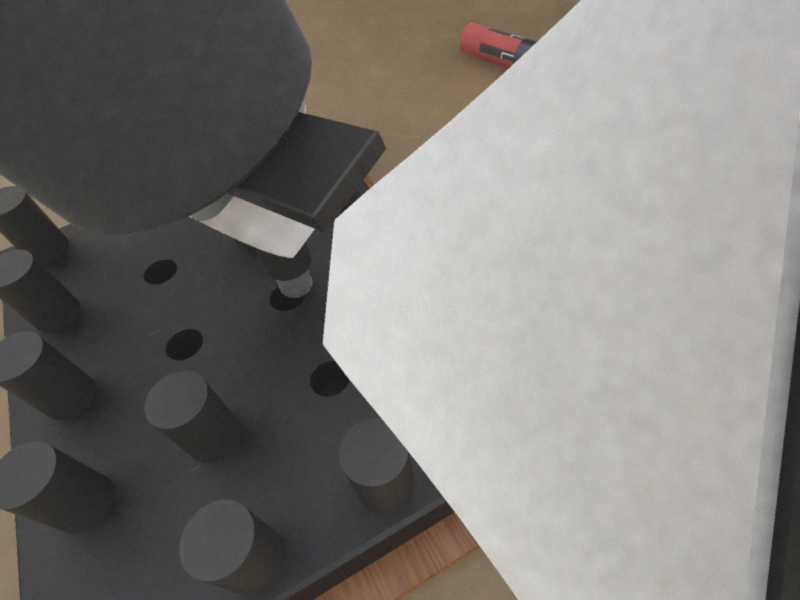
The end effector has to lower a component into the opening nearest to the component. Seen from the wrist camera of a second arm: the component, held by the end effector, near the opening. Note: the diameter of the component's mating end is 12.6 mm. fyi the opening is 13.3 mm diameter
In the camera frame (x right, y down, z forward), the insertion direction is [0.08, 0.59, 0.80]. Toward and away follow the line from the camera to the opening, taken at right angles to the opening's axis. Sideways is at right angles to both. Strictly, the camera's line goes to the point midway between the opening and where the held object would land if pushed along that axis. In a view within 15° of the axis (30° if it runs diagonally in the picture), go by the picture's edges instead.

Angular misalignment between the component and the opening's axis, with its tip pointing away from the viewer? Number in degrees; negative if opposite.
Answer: 1

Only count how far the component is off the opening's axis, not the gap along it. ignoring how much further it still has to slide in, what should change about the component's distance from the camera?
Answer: make it closer

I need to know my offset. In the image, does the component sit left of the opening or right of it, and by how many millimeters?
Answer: Right of it, 5 mm

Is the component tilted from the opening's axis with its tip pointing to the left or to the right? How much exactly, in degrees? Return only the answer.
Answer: 1° left

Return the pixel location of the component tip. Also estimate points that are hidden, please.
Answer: (296, 285)

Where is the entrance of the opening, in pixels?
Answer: (287, 296)

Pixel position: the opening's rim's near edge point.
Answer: (292, 308)

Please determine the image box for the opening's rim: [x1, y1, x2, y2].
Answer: [270, 282, 304, 310]

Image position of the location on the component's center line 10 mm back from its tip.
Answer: (290, 268)

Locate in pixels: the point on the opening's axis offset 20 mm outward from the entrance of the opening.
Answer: (272, 262)

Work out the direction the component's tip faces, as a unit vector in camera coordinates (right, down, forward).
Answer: [0.06, 0.58, 0.81]

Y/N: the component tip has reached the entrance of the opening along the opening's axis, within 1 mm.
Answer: Yes

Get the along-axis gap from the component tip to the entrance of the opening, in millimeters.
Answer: 0

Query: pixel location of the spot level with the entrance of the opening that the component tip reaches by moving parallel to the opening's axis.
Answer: (296, 285)

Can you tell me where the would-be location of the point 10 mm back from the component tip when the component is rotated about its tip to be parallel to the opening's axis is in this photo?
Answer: (289, 268)
